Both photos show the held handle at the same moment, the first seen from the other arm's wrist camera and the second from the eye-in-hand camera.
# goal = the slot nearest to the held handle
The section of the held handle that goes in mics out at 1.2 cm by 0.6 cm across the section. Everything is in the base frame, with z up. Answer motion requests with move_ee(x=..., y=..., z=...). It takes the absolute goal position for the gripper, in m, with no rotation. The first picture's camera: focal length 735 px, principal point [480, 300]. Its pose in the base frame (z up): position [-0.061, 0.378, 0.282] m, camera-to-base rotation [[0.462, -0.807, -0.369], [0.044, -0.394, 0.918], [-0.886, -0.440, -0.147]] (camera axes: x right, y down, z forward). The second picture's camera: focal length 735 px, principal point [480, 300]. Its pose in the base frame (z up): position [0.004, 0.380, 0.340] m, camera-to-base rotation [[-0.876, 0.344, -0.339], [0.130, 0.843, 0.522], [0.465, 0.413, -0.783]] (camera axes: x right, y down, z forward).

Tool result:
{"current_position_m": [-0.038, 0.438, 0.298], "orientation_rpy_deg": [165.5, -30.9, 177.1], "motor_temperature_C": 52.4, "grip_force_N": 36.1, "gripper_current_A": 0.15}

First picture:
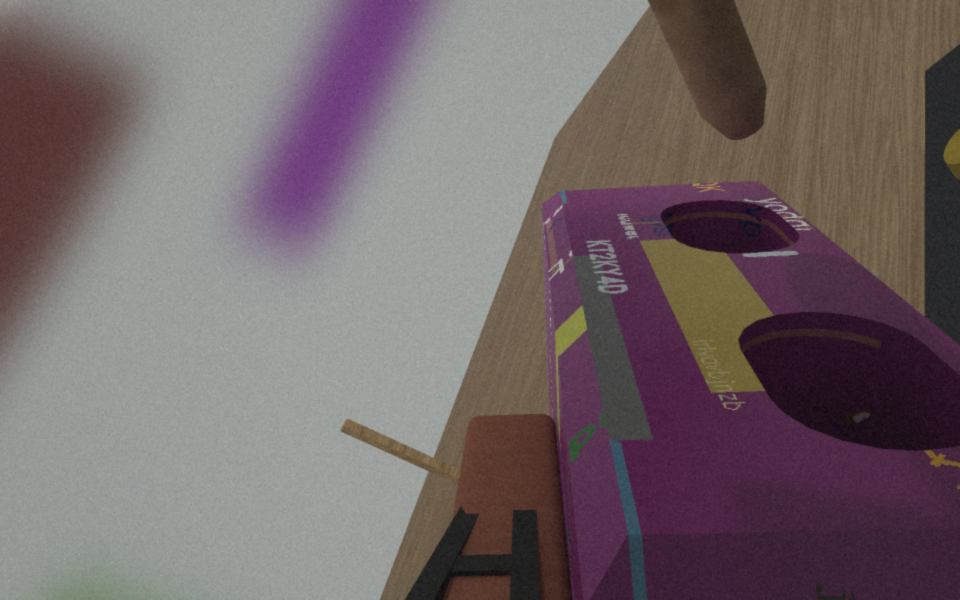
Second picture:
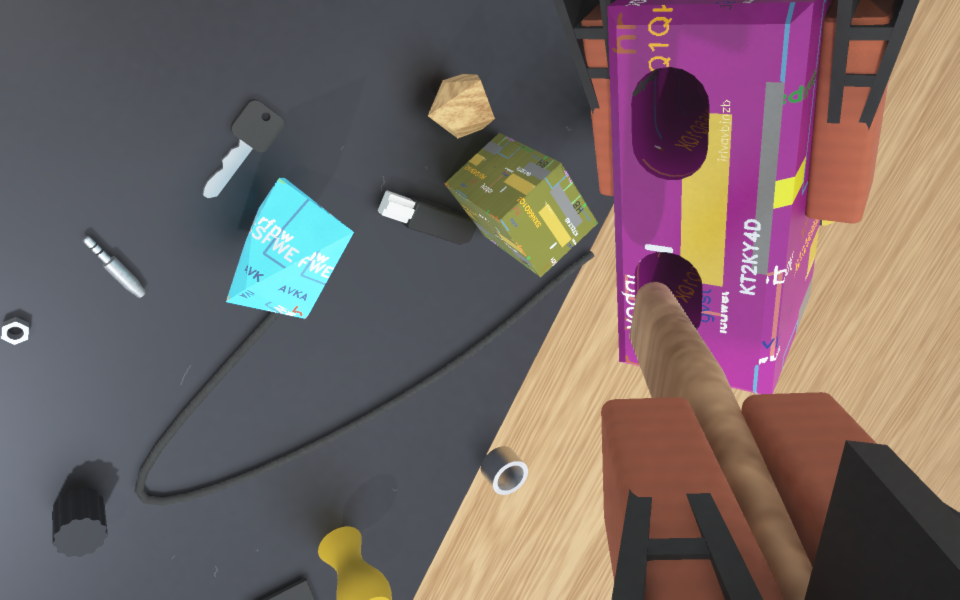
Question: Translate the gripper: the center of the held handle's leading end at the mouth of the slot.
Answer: move_ee(x=-0.048, y=0.443, z=0.291)
